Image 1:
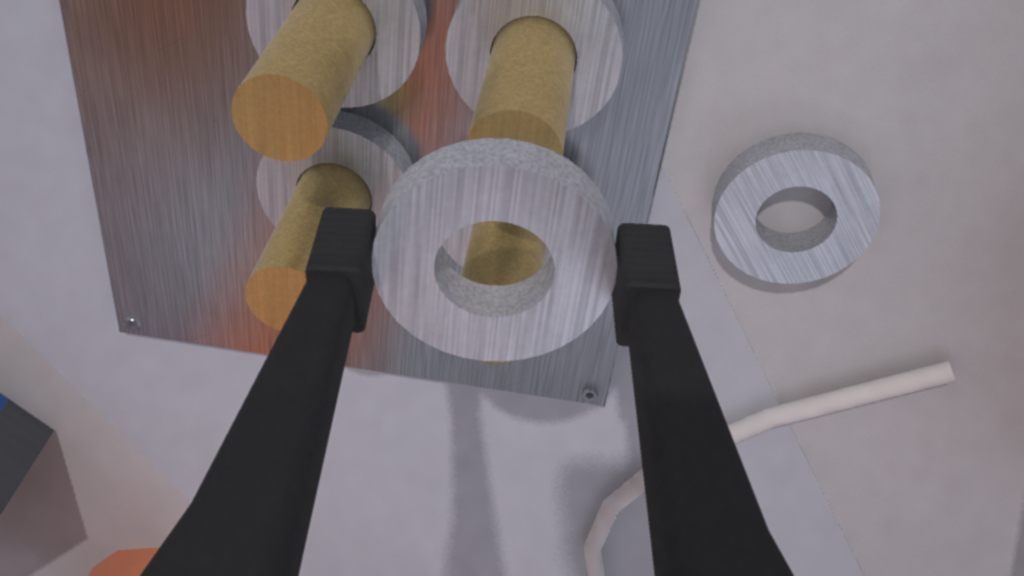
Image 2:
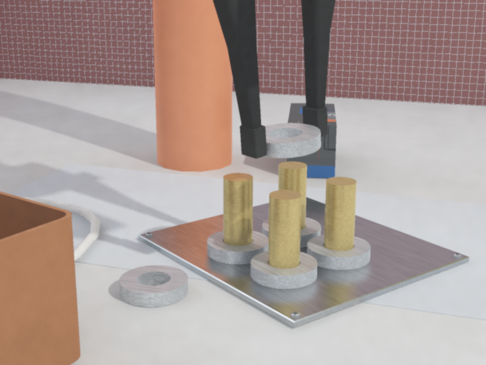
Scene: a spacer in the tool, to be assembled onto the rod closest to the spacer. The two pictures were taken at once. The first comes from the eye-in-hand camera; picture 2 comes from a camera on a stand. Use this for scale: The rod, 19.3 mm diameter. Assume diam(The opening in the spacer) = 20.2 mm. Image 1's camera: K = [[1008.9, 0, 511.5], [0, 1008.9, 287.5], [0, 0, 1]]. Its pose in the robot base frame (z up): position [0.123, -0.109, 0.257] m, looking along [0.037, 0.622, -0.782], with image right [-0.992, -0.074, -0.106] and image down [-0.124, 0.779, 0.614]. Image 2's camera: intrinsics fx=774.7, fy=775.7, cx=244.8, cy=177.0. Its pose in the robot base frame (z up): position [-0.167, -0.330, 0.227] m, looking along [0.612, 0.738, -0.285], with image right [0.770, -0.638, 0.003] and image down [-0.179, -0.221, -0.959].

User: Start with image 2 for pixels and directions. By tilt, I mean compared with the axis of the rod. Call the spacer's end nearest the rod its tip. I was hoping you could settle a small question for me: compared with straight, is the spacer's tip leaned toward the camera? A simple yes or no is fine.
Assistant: No
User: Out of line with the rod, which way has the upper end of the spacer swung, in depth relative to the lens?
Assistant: Toward the lens
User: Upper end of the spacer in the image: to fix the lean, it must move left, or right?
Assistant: right
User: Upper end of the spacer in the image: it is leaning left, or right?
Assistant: left
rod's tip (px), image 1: (513, 153)
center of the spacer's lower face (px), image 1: (495, 240)
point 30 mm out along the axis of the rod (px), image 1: (495, 242)
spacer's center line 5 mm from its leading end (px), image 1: (495, 257)
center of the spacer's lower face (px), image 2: (286, 147)
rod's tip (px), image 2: (285, 194)
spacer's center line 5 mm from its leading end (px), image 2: (285, 139)
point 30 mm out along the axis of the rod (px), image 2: (286, 146)
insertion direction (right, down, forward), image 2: [0.00, 0.96, 0.28]
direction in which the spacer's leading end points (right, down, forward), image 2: [0.06, 0.94, 0.34]
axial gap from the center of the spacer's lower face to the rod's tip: 2.93 cm
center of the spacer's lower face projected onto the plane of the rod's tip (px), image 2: (285, 194)
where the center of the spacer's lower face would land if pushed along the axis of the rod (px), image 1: (513, 154)
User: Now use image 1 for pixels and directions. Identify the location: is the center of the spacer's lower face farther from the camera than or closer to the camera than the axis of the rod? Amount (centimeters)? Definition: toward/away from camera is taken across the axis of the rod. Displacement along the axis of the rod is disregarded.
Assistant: 0.00 cm
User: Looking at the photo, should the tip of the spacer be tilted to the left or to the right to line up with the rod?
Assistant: To the right.
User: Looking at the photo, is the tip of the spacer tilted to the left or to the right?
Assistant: To the left.
